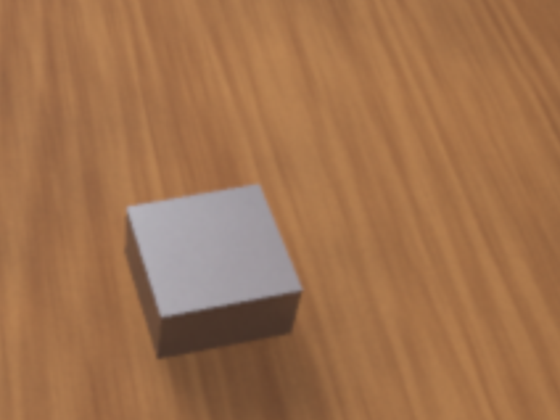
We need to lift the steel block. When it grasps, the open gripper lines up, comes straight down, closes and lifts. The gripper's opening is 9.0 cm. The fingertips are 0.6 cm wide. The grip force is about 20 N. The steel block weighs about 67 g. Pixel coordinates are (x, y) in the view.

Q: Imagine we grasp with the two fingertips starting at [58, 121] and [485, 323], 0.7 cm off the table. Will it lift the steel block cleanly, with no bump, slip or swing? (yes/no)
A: no
